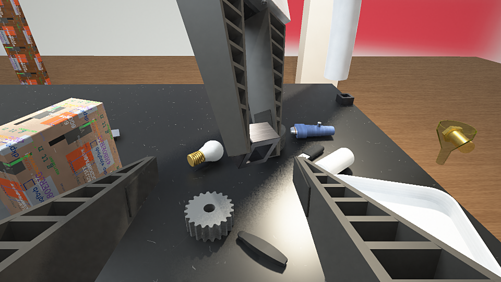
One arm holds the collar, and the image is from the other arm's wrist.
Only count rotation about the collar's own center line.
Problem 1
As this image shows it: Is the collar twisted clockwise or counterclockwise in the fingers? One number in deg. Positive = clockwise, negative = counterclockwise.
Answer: -21
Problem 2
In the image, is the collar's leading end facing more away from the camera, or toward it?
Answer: toward
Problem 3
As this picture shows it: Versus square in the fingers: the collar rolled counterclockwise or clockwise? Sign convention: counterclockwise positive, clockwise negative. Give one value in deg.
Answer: 21
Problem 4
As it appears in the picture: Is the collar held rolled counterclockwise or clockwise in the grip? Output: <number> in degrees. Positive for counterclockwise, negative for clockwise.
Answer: 21
